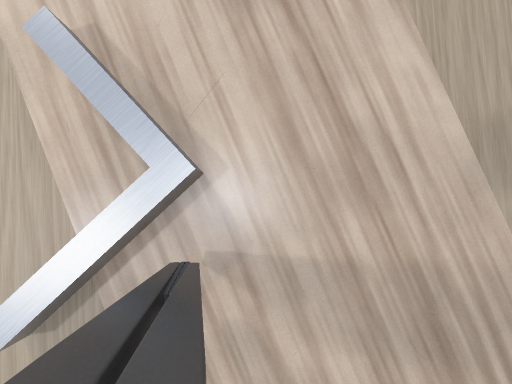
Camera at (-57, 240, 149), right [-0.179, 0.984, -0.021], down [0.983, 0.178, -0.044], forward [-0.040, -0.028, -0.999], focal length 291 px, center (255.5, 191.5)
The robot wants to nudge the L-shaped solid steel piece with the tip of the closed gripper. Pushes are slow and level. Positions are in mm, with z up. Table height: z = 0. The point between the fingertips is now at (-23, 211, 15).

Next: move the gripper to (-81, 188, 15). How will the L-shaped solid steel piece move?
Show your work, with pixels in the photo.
The push goes from (186, 267) to (161, 134).
In the photo, it goes mostly up.
The center of mass is at (101, 179). Projected to the push's height, it's at (95, 178).
The push's line passes right of the center of mass.
Pushing up, right of the center of mass, turns it counterclockwise.
Answer: It slides, and turns counterclockwise by about 20° (seen from above).
